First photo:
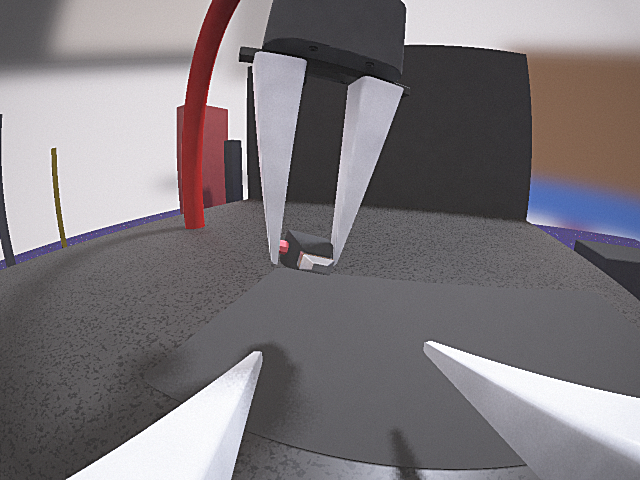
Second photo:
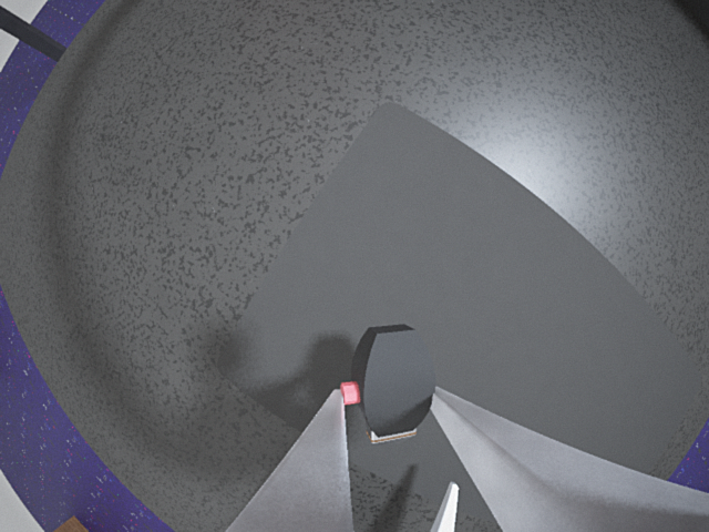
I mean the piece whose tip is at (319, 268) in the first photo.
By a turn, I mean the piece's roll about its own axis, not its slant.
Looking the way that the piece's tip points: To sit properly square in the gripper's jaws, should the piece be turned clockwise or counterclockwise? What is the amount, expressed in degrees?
10° clockwise
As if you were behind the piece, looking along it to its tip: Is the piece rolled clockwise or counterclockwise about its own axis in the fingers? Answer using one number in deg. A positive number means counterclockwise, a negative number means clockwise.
10
